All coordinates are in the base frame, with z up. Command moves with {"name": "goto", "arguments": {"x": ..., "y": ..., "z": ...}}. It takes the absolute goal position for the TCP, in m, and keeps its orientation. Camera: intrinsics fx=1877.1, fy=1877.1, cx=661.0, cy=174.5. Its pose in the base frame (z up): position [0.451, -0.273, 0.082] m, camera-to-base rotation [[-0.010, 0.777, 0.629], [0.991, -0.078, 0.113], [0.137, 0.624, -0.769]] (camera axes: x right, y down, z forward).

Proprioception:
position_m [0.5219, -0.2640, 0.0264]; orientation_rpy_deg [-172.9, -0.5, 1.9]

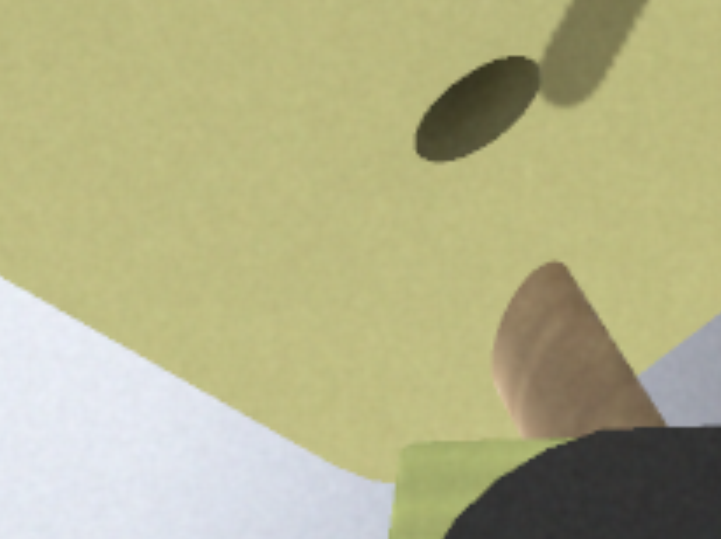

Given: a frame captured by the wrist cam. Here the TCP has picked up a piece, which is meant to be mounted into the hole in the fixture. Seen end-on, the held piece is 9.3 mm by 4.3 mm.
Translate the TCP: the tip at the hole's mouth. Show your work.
Now at [0.5219, -0.2640, 0.0264]
Move by [-0.0077, -0.0022, -0.0119]
x: 0.5219 - 0.0077 = 0.5142
y: -0.2640 - 0.0022 = -0.2662
z: 0.0264 - 0.0119 = 0.0145
Final answer: {"name": "goto", "arguments": {"x": 0.5142, "y": -0.2662, "z": 0.0145}}
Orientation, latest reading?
[-172.9, -0.5, 1.9]
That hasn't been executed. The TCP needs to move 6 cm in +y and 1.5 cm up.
{"name": "goto", "arguments": {"x": 0.5219, "y": -0.2040, "z": 0.0414}}
